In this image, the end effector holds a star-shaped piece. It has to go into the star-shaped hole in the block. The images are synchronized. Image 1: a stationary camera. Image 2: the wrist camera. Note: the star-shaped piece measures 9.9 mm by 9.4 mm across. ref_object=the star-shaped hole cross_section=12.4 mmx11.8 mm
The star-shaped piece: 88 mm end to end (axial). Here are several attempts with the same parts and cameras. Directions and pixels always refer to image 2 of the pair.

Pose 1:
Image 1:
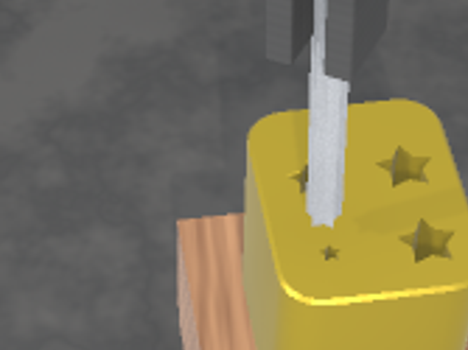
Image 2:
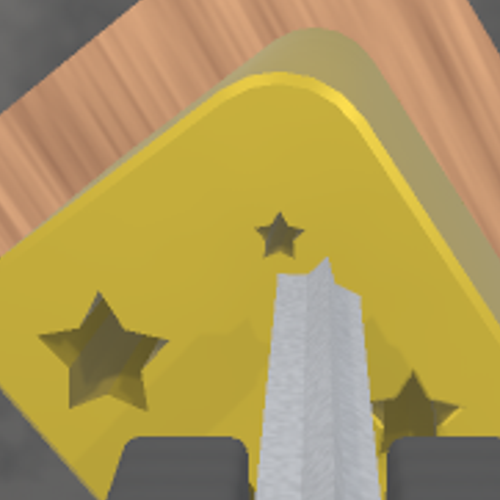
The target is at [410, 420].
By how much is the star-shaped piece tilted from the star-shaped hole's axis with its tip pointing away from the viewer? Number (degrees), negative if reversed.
-2.0

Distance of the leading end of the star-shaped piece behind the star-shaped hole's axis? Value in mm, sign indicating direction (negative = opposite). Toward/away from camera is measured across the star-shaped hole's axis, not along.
-18.5

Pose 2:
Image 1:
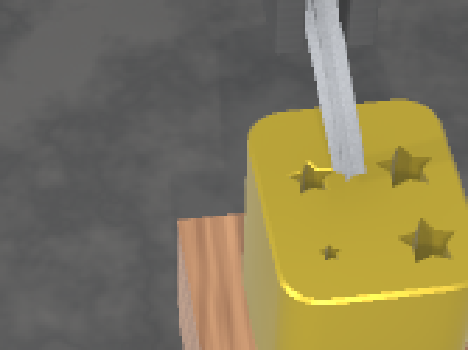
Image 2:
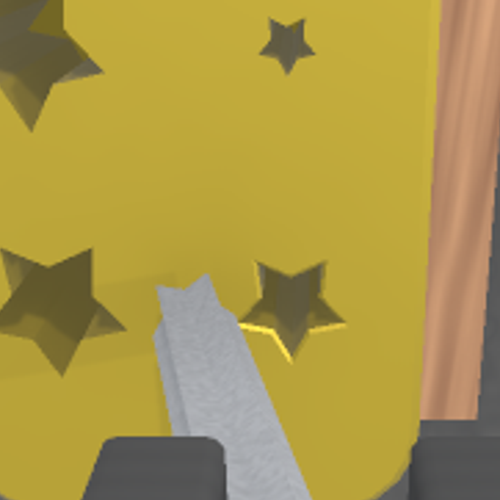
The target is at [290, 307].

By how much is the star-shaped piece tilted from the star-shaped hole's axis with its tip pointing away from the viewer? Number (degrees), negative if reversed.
3.6
